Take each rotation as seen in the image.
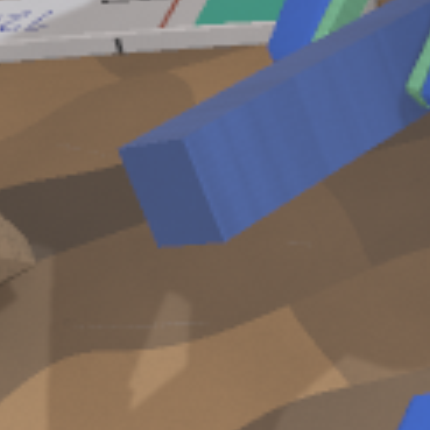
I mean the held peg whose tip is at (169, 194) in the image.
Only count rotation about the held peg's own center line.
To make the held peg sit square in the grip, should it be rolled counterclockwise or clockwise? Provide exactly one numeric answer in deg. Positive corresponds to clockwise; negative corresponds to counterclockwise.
20
